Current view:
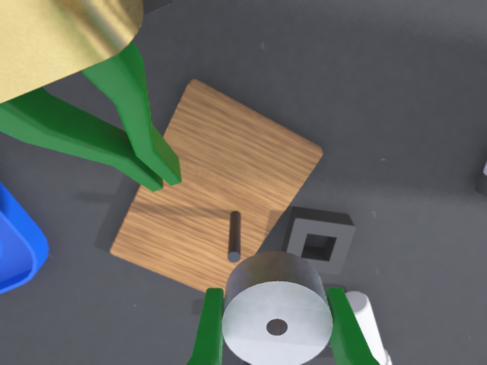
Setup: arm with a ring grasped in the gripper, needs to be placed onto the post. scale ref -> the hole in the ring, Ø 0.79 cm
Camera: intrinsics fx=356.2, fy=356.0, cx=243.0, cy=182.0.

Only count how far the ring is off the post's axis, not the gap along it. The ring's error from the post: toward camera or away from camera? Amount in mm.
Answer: Toward camera, 10 mm.
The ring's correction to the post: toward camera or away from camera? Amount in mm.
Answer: Away from camera, 10 mm.
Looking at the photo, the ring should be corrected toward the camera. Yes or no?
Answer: No
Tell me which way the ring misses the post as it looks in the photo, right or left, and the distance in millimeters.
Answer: Right, 18 millimeters
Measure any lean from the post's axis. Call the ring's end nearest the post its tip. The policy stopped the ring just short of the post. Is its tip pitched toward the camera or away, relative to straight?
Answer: Its tip is pitched away from the camera.
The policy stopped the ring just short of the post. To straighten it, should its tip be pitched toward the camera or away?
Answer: Its tip should be pitched toward the camera.
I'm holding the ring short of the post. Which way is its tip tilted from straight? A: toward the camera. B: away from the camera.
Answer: B
